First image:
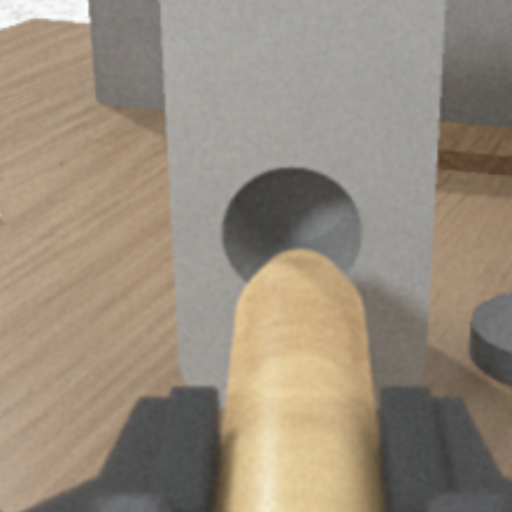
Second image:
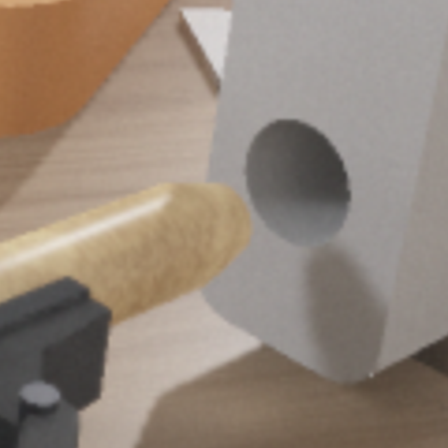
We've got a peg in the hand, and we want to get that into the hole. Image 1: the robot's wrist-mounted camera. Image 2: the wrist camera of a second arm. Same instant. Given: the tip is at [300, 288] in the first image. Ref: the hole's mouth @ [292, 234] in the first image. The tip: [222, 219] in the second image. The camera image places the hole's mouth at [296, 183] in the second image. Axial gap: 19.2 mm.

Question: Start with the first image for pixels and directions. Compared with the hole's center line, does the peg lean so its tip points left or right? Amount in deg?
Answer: 0°
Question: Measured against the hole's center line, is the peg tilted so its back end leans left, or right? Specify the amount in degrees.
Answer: 0°
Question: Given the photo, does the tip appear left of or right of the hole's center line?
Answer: right
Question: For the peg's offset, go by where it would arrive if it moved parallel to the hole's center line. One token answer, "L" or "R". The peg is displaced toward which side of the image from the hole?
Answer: R
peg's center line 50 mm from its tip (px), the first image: [299, 495]
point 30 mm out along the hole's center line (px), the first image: [290, 321]
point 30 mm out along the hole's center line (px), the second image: [168, 234]
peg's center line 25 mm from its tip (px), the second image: [107, 265]
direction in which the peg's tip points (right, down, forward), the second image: [0.71, -0.25, 0.66]
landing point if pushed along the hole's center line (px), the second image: [302, 187]
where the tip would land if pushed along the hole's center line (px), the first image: [300, 236]
